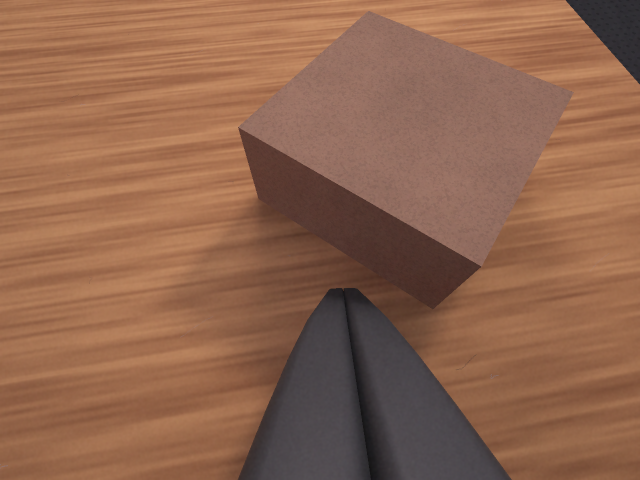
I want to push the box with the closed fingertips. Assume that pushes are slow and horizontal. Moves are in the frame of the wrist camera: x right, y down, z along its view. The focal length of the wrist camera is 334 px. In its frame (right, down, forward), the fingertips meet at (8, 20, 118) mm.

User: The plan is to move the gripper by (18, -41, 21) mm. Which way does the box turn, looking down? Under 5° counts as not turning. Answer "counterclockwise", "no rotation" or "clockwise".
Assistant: no rotation
